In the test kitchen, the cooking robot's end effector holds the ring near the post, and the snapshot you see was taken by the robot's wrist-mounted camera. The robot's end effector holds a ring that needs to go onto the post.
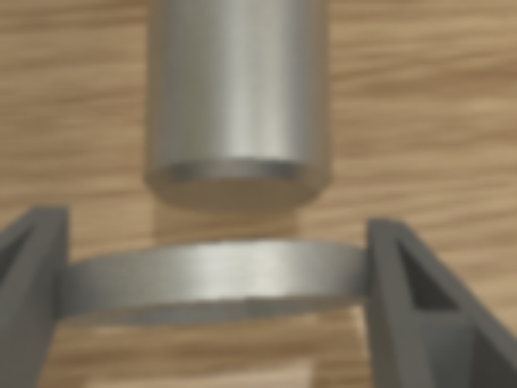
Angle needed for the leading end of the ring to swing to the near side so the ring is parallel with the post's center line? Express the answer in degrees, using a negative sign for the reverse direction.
-4
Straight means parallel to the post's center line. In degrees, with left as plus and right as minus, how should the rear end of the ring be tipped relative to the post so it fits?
+4°
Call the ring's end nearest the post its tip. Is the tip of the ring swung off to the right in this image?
No.
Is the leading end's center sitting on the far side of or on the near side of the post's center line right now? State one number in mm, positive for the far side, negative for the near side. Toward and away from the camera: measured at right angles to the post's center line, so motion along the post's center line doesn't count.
-10.6
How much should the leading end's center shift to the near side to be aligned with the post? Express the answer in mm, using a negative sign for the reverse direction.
-10.6
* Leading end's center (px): (212, 263)
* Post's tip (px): (238, 197)
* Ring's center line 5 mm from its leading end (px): (214, 305)
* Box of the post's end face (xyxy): [158, 177, 318, 214]
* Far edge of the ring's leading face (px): (213, 279)
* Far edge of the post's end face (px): (238, 214)
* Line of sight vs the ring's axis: 83°
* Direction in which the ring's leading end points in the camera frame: [-0.07, -0.96, 0.27]
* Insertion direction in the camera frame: [-0.01, -0.94, 0.33]
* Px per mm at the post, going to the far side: 1.8
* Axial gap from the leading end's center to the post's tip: 10.7 mm
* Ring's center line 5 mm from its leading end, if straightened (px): (211, 304)
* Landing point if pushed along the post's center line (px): (212, 177)
